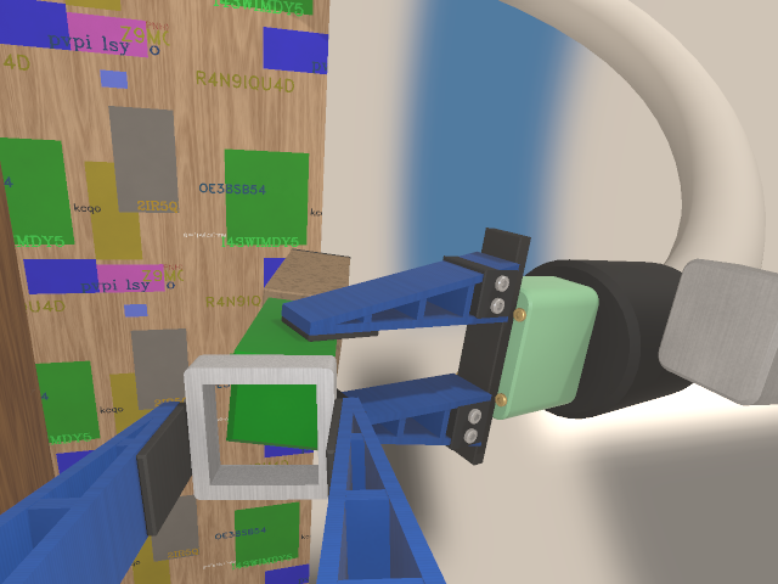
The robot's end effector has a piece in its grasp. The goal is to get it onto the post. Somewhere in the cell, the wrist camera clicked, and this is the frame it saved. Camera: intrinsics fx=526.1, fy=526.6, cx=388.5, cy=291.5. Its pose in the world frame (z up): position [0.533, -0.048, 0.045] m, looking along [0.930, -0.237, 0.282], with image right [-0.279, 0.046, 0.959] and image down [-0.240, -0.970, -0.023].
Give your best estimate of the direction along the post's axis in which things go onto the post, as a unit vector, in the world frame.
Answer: [0.98, 0.00, 0.22]
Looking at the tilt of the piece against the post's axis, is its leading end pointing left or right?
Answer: right
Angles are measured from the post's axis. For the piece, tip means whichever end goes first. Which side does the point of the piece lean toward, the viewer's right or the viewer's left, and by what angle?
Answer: The viewer's right, 2°
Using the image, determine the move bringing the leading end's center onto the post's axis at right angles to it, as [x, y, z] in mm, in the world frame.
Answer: [-0.5, 3.1, 2.1]
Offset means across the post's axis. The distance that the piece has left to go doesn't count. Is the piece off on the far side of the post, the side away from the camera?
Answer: Yes
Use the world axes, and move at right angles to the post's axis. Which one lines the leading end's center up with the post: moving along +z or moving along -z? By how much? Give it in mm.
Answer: +z, 2.1 mm
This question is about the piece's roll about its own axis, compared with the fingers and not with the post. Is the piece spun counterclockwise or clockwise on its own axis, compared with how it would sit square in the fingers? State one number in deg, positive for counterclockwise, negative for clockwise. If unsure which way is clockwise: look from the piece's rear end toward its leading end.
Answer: -1
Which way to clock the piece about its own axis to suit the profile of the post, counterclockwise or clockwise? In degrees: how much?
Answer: clockwise, 8 deg
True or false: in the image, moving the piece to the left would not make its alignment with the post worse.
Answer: False
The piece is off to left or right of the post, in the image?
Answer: Left
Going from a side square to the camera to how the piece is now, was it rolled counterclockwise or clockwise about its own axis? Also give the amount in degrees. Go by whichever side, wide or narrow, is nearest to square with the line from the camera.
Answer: counterclockwise, 23 deg
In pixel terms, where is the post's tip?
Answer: (278, 405)
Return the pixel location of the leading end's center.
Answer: (269, 418)
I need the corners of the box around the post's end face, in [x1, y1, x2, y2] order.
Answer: [232, 361, 325, 447]
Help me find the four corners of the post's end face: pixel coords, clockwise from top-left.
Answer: (239, 361), (325, 371), (315, 447), (232, 438)
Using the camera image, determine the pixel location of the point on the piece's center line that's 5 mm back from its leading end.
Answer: (265, 428)
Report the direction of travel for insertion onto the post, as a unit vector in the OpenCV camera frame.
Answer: [-0.06, -0.24, 0.97]
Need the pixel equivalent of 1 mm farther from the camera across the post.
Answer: 3.7
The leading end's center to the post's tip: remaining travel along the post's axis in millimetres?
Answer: 0.8 mm
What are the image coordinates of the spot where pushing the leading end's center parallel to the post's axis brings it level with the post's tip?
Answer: (270, 416)
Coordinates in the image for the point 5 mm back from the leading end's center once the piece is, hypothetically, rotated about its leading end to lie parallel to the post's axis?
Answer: (266, 428)
